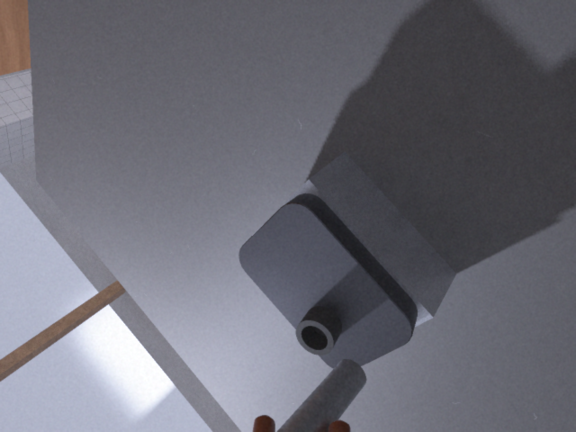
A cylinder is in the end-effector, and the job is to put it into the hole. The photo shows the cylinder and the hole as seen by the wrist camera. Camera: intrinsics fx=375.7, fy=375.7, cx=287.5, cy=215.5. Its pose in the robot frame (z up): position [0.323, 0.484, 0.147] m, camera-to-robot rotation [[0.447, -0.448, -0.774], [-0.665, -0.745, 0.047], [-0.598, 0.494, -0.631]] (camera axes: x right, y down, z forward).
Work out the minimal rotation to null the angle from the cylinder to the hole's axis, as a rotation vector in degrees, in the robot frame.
[9, 8, -3]
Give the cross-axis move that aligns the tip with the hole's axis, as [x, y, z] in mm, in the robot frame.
[-29.9, 6.7, 9.2]
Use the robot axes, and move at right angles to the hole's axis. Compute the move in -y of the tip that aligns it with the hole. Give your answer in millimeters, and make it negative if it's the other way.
-7
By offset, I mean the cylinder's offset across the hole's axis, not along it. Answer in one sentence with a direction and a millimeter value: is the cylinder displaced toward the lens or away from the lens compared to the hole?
It is displaced 26 mm toward the lens.
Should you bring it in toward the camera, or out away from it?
Out away from it
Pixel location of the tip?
(353, 371)
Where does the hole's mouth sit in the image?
(314, 338)
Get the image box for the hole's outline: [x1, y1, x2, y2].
[301, 325, 327, 350]
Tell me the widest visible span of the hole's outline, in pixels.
29
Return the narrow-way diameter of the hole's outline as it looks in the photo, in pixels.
21
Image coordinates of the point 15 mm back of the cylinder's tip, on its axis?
(329, 400)
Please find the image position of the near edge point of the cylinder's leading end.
(358, 363)
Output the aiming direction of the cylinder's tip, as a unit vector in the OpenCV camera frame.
[0.62, -0.29, 0.73]
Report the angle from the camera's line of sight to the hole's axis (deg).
44.6
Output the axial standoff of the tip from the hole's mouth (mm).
30
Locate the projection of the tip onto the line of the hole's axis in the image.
(284, 386)
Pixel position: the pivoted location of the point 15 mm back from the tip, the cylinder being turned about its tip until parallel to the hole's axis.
(339, 405)
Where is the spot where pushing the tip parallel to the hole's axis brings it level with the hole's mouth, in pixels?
(375, 320)
